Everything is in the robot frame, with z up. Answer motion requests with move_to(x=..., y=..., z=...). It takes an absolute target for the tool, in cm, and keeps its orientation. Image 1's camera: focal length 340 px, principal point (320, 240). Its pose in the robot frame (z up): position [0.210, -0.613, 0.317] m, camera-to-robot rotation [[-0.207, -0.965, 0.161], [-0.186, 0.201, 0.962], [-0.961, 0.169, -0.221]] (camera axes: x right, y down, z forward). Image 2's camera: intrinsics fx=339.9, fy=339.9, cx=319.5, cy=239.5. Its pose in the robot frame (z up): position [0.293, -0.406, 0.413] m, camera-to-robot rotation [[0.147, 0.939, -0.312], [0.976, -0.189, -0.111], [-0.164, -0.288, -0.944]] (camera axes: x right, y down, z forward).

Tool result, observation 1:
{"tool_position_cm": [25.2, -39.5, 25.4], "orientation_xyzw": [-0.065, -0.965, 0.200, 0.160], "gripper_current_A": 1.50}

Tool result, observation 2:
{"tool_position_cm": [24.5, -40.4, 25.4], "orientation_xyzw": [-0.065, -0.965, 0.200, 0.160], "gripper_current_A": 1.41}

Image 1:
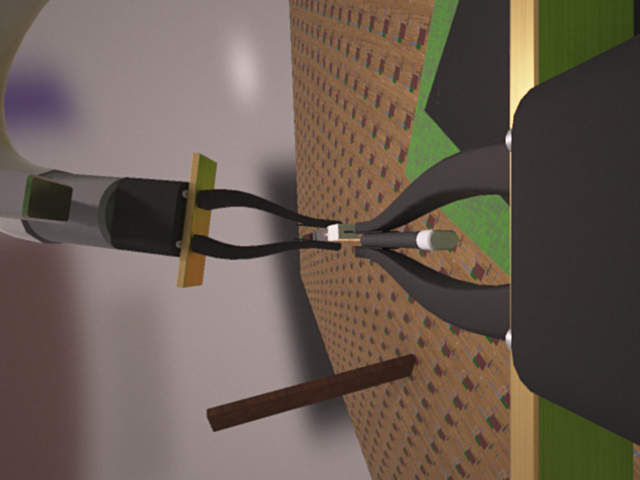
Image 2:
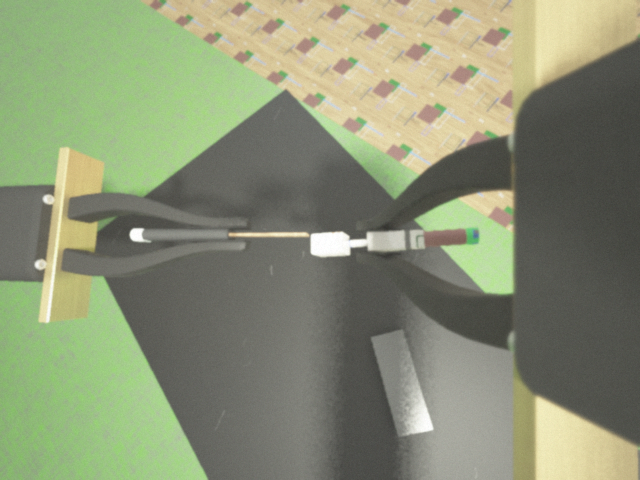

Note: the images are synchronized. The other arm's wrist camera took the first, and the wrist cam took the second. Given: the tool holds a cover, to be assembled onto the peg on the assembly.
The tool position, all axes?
[24.5, -40.4, 25.4]

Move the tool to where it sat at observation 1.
move_to(x=25.2, y=-39.5, z=25.4)

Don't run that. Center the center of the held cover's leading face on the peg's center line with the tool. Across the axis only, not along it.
move_to(x=24.1, y=-40.3, z=26.0)
